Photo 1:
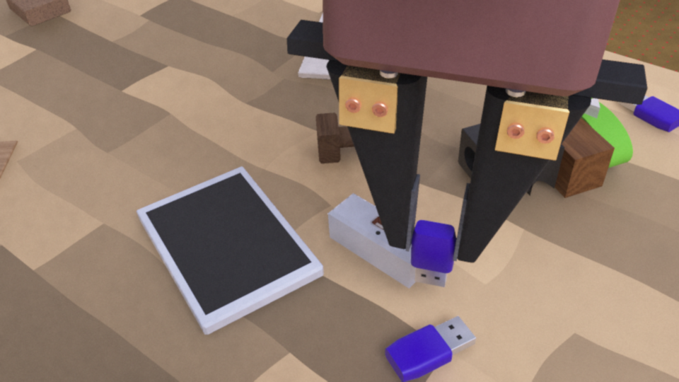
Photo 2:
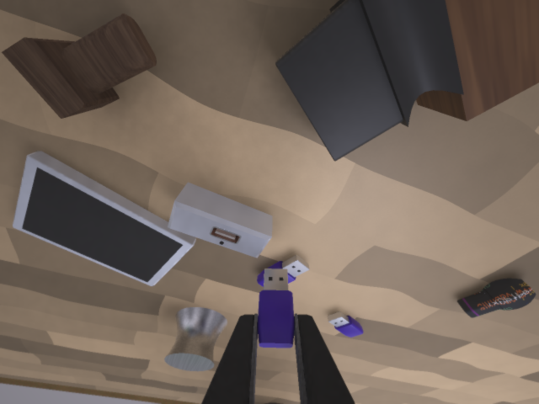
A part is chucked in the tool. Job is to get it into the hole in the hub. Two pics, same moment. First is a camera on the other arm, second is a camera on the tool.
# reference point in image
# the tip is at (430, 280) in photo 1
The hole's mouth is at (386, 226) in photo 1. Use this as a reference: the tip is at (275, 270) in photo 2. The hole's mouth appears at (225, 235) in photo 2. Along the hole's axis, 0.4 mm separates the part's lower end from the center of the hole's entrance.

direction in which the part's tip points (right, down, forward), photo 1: [0.07, 0.65, 0.76]
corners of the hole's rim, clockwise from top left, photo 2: (213, 227), (240, 236), (236, 243), (210, 234)
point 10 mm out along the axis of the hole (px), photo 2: (220, 252)
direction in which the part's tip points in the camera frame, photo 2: [0.02, -0.66, 0.75]
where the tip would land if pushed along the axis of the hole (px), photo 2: (275, 270)
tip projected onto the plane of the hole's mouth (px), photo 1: (430, 280)

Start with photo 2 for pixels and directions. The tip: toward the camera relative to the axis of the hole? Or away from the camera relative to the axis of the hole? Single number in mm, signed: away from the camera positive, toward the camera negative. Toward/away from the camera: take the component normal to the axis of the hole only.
+21.4

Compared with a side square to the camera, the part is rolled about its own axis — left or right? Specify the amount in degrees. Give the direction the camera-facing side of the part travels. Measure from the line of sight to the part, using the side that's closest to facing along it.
1 degree right

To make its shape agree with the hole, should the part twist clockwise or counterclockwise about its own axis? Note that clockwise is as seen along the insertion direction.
clockwise

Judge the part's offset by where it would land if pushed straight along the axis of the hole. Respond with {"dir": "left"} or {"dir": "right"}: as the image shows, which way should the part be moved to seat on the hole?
{"dir": "left"}

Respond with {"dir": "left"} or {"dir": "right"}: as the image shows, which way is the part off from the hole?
{"dir": "right"}

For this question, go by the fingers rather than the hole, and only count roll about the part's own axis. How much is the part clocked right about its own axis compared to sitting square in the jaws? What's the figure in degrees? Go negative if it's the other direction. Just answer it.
0

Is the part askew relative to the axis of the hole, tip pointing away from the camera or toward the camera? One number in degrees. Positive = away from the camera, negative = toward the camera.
-6

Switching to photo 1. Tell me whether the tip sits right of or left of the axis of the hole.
right
